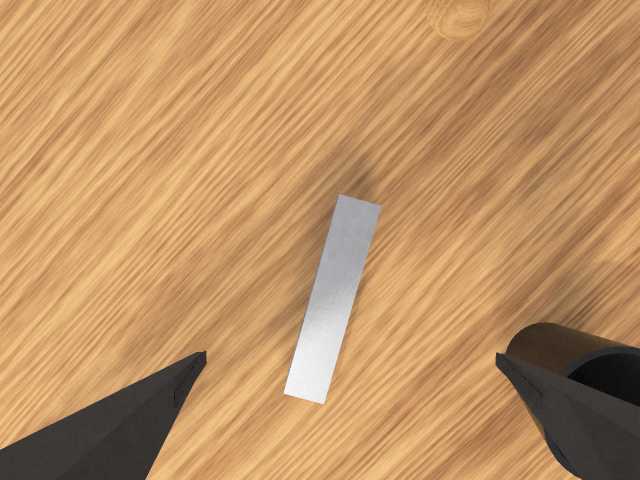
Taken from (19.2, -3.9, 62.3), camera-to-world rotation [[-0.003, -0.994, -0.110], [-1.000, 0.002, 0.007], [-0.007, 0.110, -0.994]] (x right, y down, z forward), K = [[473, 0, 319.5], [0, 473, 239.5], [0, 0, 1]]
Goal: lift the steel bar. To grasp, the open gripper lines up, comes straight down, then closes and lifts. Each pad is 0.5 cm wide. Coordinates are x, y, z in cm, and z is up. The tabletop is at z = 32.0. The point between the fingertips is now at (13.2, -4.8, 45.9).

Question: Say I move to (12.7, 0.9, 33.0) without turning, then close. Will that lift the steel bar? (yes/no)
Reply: no
